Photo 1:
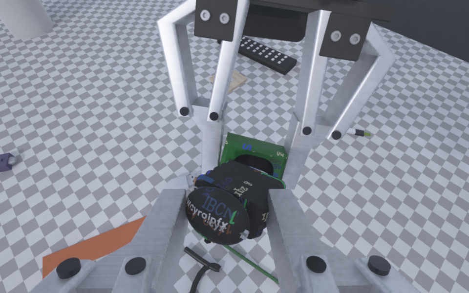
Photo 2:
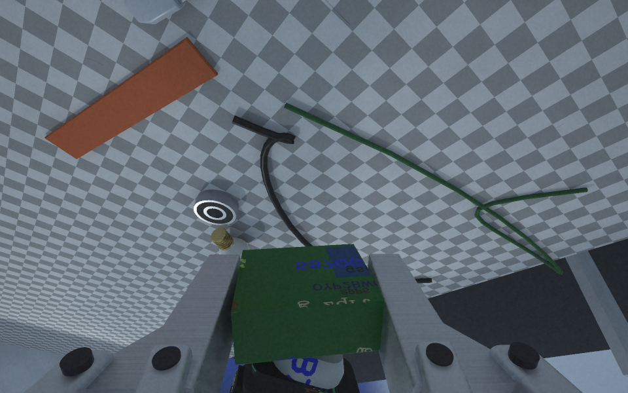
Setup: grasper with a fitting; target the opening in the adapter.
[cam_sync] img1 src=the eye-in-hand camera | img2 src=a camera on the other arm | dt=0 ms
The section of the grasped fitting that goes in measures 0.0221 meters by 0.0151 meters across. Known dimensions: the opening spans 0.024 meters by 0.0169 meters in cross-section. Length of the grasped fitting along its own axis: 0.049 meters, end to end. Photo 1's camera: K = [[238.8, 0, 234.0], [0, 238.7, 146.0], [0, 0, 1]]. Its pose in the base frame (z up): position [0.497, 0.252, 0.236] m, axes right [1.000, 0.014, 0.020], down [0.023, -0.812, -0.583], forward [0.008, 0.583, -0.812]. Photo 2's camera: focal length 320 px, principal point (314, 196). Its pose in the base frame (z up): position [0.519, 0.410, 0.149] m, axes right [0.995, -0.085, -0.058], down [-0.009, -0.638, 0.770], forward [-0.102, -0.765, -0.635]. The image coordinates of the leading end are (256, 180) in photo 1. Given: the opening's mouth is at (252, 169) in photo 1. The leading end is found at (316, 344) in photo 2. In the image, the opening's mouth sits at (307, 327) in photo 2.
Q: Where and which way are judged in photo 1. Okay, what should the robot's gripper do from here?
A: Tilt the fitting's back end 22 degrees to the right and 11 degrees away from the viewer, pivoting on its leading end. Move the fitting 1.8 mm to the left and 2.5 mm toward the viewer. Then guide it straight in.
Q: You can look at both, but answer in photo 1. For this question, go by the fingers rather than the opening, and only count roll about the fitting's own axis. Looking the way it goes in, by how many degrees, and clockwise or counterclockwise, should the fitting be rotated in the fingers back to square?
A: It should be rotated 14° counterclockwise back to square.
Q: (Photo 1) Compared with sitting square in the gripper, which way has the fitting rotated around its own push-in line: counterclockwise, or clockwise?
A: It has rotated clockwise, by 14 degrees.
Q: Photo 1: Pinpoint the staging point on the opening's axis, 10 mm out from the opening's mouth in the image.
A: (252, 178)
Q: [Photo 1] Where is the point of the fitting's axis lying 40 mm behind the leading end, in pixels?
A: (219, 212)
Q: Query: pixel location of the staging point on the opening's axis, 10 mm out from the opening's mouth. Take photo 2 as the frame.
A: (308, 357)
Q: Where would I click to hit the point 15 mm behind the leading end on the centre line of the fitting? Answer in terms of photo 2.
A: (295, 385)
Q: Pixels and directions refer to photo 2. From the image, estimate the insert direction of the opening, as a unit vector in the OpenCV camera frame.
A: [0.00, -0.96, -0.28]
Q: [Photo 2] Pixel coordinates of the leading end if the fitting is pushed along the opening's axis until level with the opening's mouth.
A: (316, 322)
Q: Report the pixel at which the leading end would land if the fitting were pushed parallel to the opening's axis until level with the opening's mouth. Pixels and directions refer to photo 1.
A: (255, 173)
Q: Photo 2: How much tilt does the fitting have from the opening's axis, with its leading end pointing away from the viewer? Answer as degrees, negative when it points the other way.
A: +5
